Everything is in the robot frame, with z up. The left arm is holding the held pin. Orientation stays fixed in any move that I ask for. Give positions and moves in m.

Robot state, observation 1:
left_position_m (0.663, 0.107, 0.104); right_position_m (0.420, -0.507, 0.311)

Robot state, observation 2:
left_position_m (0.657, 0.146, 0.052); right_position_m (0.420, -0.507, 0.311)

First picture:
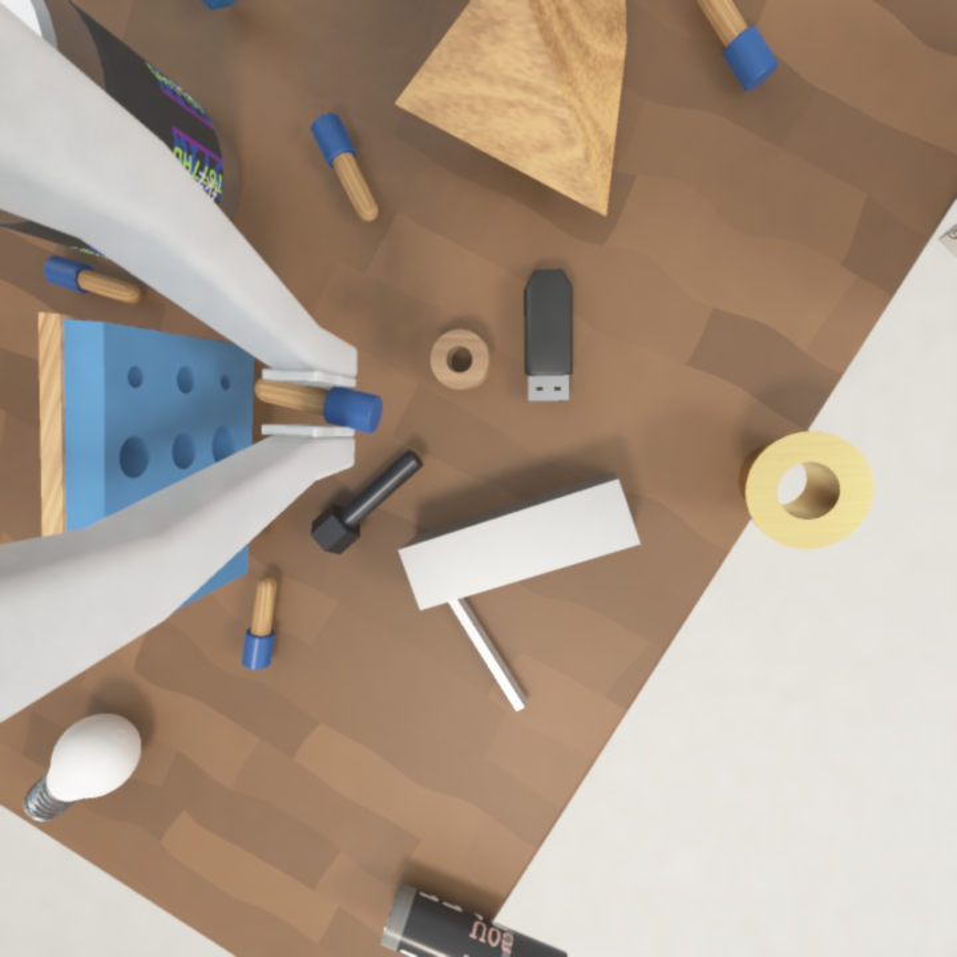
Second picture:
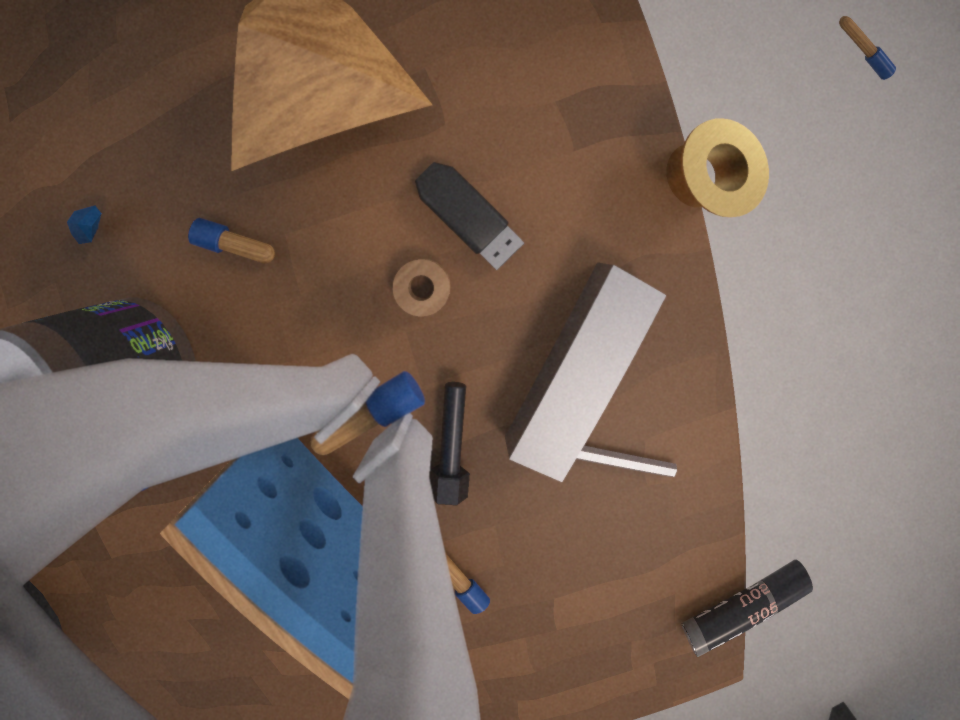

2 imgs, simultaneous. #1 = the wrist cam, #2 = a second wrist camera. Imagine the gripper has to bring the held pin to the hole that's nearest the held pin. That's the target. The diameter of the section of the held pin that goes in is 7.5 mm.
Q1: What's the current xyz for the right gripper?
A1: (0.420, -0.507, 0.311)
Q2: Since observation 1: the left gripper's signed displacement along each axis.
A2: (-0.006, 0.039, -0.052)
